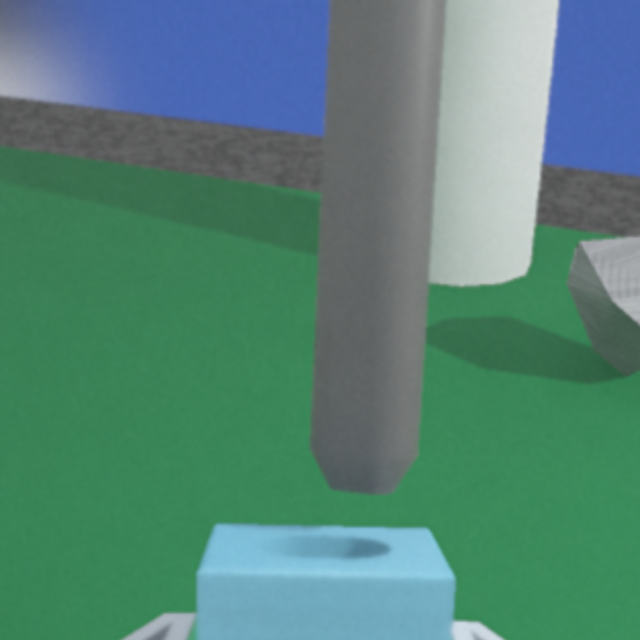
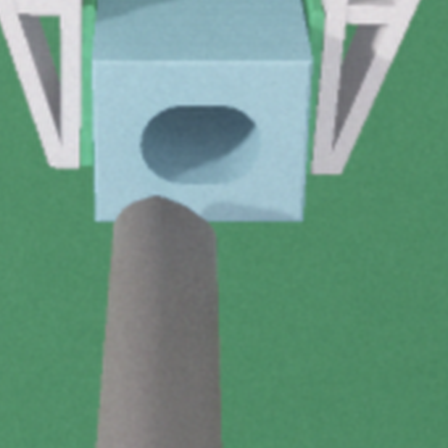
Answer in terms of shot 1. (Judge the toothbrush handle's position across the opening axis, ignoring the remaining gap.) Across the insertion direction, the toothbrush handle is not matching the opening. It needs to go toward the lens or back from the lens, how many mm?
Toward the lens, 7 mm.
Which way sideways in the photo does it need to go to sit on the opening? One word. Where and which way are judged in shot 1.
left
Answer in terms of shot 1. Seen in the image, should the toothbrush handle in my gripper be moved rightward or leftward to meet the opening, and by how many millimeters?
Leftward, 4 mm
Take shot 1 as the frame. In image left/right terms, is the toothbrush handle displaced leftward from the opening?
No
